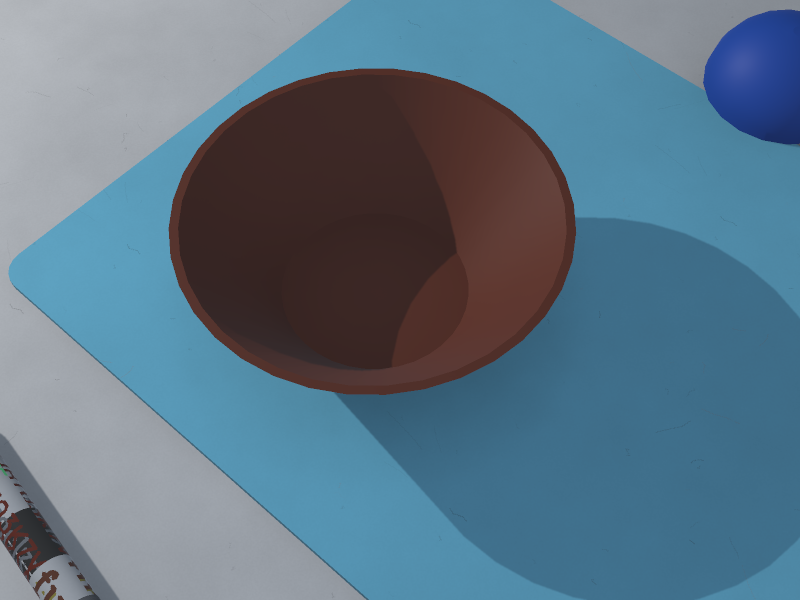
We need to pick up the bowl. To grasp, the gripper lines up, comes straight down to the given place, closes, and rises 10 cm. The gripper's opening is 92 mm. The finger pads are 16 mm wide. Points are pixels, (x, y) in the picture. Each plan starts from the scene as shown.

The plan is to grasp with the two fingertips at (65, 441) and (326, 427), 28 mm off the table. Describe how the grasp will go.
A finger hits the bowl on the way in.

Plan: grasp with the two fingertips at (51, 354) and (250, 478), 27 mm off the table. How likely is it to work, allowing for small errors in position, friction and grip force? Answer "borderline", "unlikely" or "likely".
unlikely

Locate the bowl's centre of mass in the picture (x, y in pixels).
(374, 261)
